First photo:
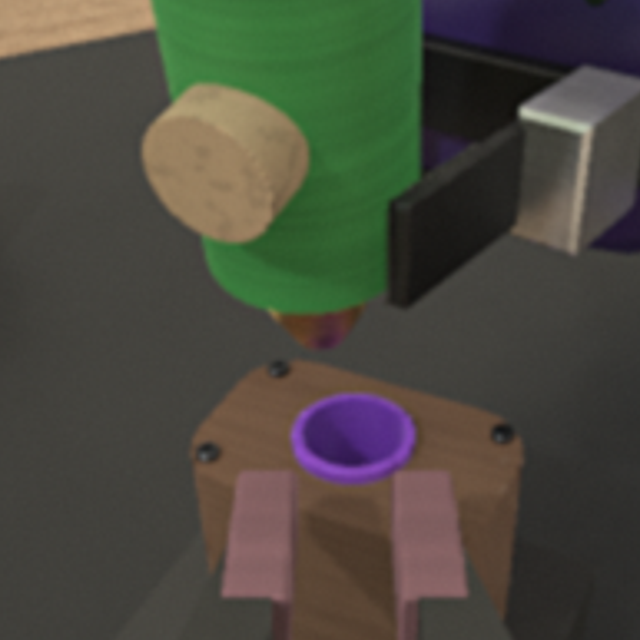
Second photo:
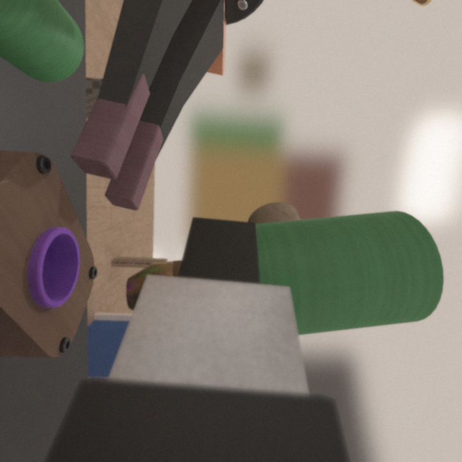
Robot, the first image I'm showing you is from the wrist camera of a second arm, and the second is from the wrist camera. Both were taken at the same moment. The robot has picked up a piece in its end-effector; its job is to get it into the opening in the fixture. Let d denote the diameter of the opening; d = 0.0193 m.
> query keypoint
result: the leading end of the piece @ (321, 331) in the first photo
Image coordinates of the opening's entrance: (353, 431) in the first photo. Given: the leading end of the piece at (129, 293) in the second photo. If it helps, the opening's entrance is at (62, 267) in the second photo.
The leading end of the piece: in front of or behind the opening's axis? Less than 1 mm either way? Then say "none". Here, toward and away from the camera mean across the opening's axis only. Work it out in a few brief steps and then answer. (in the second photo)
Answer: The second photo: leading end at (129, 293), opening at (62, 267)
The first photo: leading end at (321, 331), opening at (353, 431)
Let g be the gap along the axis, d the offset away from the second photo's camera, and s the offset downward in the second photo
s ≈ 6.9 mm
In the second photo it looks 18.4 mm out along the axis: 0.9 g + 0.44 d - 0.02 s = 18.4
In the first photo it looks -5.3 mm across the axis (right is positive): -0.99 d - 0.12 s = -5.3
Solving: g = 18.4 mm, d = 4.5 mm
Final answer: behind
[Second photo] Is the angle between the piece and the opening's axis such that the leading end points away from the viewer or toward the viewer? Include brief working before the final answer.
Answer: Leading end at (129, 293)
50 mm back along its center line: (289, 276)
If it were straight, that would be at (293, 298)
The difference has a component of 2.2 px away from the viewer
At about 0.83 px/mm, that's 2.2 / 0.83 = 2.7 mm
Its tail end leans asin(2.7 / 50) = 3° that way, so its leading end points toward the viewer
Final answer: toward
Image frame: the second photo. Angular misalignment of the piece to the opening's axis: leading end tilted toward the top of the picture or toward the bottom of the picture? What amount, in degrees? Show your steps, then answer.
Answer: Leading end at (129, 293)
50 mm back along its center line: (289, 276)
If it were straight, that would be at (293, 298)
The difference has a component of 21.9 px toward the top of the picture
At about 3.22 px/mm, that's 21.9 / 3.22 = 6.8 mm
Its tail end leans asin(6.8 / 50) = 8° that way, so its leading end points toward the bottom of the picture
Final answer: down, 8 degrees
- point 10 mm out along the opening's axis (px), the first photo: (352, 389)
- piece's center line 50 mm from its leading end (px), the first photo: (296, 84)
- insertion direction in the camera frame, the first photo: [0.02, 0.75, 0.66]
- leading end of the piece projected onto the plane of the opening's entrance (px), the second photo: (66, 291)
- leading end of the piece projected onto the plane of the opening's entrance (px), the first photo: (325, 410)
